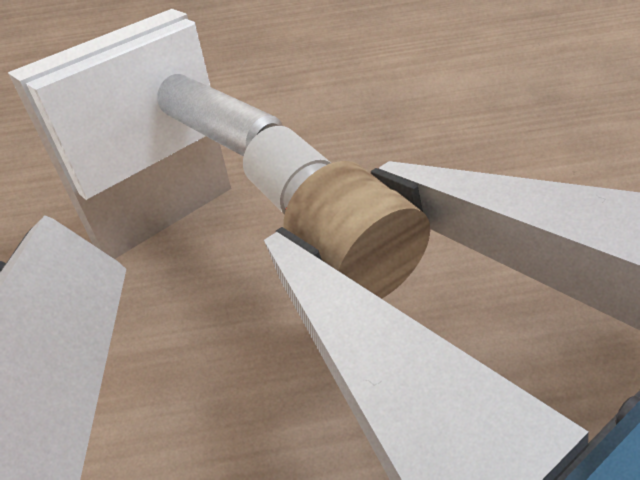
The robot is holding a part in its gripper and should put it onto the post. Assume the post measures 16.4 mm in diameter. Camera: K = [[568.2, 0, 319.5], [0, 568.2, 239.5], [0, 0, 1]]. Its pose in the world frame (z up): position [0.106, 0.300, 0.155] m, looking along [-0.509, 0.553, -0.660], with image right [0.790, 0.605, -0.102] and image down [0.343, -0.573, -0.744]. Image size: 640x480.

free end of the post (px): (268, 141)
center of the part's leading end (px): (271, 155)
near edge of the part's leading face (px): (248, 143)
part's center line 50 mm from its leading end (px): (365, 241)
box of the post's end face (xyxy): [253, 123, 283, 160]
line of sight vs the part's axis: 43 deg
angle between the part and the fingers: 15 deg
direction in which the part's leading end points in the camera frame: [-0.56, -0.56, 0.61]
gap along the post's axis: 2.9 mm
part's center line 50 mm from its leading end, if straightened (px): (389, 216)
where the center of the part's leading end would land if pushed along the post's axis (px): (265, 152)
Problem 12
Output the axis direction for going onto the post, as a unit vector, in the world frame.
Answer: [-0.99, 0.15, 0.00]
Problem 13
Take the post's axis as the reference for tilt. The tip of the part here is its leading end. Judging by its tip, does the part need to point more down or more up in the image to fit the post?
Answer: down
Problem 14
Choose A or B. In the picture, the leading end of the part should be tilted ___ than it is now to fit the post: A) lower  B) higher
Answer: A
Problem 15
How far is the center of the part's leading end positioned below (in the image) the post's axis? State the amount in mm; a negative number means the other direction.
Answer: +3.6
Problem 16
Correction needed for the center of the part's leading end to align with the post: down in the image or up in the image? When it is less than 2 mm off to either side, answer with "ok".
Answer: up
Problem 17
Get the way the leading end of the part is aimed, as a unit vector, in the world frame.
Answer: [-0.95, 0.32, 0.07]
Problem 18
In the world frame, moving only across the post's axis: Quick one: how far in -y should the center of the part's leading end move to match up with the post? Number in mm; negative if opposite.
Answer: -2.2
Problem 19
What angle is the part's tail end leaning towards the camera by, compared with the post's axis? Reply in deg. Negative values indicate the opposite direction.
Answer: +4
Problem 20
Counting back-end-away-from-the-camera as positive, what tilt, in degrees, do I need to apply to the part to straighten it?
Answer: 4 degrees
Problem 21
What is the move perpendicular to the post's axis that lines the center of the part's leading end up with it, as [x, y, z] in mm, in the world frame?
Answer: [0.3, 2.2, 2.9]
